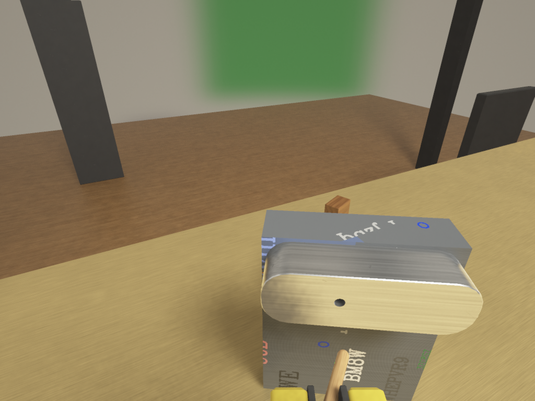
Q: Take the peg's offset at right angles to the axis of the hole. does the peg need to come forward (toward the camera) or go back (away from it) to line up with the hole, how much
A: forward, 3.0 mm

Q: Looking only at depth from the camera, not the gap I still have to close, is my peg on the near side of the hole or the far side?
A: It's on the far side.

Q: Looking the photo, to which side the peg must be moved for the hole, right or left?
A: Right

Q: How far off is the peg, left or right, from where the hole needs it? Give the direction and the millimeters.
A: 0.7 mm left

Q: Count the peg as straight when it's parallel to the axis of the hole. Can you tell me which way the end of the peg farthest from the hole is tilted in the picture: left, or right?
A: Left
